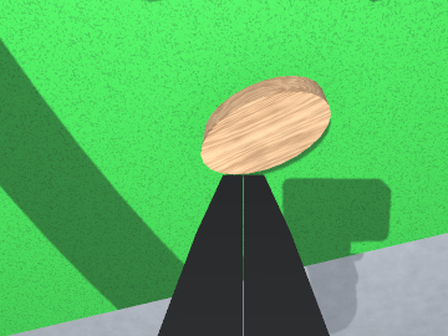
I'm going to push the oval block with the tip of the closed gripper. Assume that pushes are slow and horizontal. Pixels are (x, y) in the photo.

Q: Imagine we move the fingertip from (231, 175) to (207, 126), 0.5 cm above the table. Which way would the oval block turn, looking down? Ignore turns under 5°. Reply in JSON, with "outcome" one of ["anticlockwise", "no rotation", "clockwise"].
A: {"outcome": "clockwise"}
